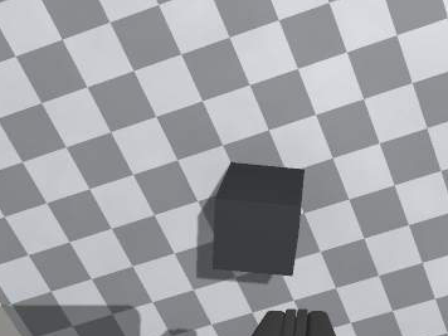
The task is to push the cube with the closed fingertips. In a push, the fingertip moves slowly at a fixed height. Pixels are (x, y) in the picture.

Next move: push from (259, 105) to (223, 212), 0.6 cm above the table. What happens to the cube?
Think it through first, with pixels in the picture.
In the picture, it goes mostly down.
The center of mass is at (260, 217). Projected to the push's height, it's at (263, 204).
The push's line passes left of the center of mass.
Pushing down, left of the center of mass, turns it counterclockwise.
Answer: It slides, and turns counterclockwise by about 40° (seen from above).
